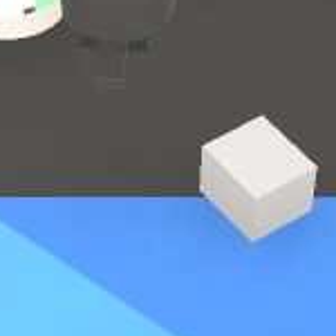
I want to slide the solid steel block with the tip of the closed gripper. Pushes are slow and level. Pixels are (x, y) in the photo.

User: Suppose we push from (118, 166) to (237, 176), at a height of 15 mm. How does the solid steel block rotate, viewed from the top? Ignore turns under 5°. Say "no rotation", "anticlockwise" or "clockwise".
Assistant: clockwise
